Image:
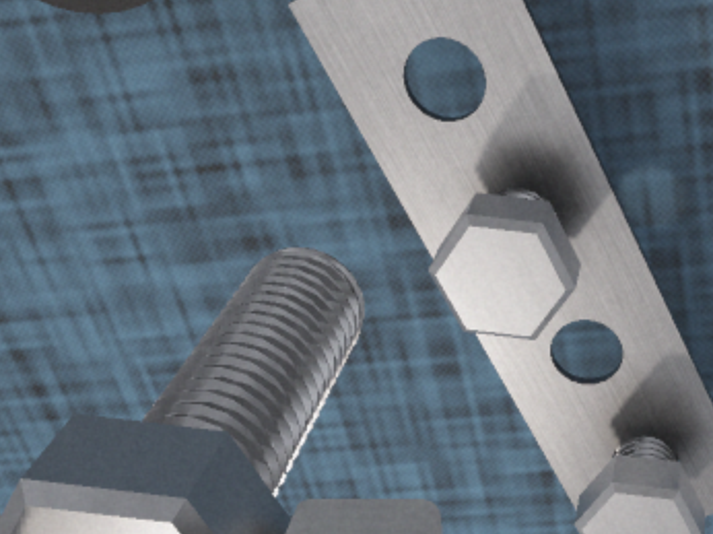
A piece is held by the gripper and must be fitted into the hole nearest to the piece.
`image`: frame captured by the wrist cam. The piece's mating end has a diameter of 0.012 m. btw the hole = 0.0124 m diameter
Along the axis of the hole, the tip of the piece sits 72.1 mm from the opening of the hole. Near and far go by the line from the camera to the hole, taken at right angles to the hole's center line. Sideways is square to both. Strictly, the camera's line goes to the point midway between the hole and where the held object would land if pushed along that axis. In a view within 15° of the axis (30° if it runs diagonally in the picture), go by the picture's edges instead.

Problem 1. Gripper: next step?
It's lined up and straight, so slide it straight in.

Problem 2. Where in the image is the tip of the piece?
(308, 299)

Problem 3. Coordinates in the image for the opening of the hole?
(444, 80)

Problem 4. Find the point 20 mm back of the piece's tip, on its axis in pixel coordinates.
(244, 402)

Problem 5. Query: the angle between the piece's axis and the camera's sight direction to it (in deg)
32

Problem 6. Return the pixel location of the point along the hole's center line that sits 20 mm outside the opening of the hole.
(417, 125)

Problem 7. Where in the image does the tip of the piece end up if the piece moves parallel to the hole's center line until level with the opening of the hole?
(443, 80)

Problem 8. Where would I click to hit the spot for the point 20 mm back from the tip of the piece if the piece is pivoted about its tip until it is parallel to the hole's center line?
(244, 403)
